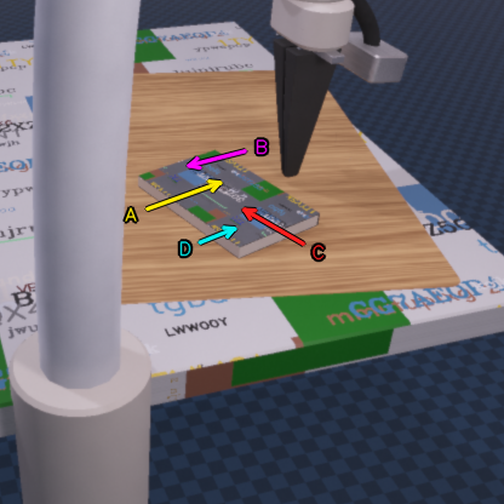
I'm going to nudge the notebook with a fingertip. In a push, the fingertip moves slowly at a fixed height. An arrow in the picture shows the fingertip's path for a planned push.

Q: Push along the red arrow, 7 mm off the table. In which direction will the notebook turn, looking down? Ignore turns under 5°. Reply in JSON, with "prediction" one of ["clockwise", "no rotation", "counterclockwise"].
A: {"prediction": "no rotation"}
